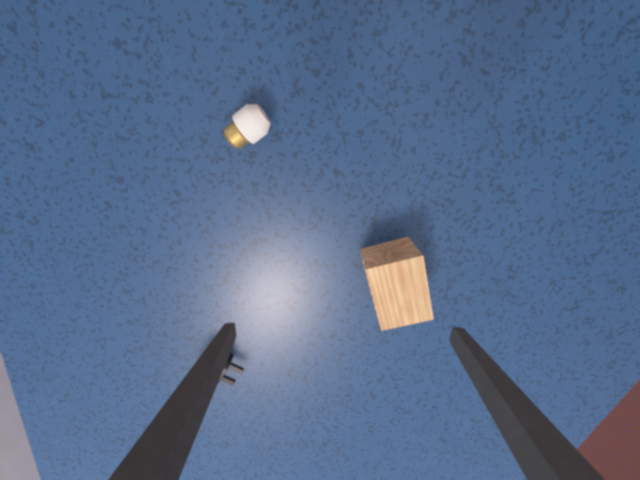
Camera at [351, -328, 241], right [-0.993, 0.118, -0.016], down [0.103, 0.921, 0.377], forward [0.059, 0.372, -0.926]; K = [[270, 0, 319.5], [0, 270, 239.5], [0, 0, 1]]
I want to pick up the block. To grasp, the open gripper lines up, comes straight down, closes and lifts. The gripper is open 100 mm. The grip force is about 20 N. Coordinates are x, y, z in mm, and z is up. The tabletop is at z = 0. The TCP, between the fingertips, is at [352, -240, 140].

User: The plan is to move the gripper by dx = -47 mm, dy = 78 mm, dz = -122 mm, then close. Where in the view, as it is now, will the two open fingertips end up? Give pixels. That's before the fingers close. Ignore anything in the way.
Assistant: [338, 303] and [440, 305]

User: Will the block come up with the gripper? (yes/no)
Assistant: yes

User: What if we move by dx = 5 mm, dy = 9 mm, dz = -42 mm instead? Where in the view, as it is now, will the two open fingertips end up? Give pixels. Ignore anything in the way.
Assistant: [252, 296] and [412, 299]

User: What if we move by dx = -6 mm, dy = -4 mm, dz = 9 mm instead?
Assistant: [241, 334] and [474, 339]
